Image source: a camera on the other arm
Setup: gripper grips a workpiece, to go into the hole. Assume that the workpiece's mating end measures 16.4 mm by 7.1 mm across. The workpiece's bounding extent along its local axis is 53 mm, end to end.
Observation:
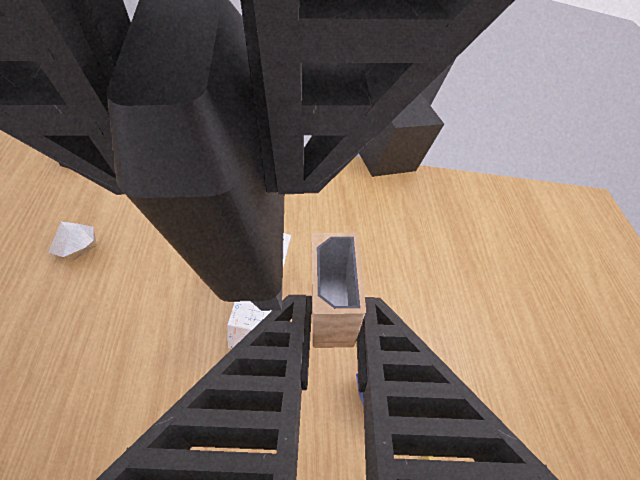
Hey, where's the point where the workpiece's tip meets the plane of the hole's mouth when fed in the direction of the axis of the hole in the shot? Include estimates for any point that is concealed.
[267, 277]

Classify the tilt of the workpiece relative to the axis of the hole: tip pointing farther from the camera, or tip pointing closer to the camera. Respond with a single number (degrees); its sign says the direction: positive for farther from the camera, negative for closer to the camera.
7

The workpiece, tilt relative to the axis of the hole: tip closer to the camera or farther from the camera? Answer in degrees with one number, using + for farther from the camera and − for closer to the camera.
7

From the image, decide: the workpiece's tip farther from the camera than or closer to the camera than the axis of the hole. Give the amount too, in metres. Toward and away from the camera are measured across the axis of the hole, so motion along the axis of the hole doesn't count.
closer, 0.001 m

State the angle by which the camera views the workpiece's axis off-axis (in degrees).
23°

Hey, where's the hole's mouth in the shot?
[337, 270]

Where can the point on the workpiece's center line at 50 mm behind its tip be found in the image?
[182, 66]

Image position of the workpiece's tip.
[266, 273]

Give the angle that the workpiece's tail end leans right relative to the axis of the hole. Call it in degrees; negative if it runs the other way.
-2

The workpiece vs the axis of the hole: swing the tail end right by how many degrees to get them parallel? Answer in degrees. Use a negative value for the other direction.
2
